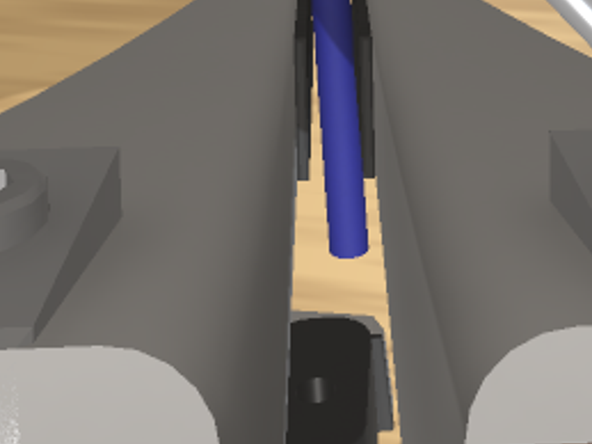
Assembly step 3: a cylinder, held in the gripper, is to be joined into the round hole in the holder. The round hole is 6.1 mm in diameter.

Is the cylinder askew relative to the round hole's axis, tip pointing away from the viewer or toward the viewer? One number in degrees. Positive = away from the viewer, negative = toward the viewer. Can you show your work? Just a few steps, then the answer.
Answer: Tip at (349, 249)
30 mm back along its center line: (334, 48)
If it were straight, that would be at (334, 48)
The difference has a component of 0.0 px away from the viewer
At about 1.92 px/mm, that's 0.0 / 1.92 = 0.0 mm
Its tail end leans asin(0.0 / 30) = 0° that way
Final answer: 0
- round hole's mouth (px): (315, 390)
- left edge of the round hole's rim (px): (294, 392)
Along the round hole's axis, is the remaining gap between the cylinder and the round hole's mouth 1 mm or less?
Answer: no
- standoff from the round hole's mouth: 20.8 mm
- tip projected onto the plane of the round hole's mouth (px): (358, 387)
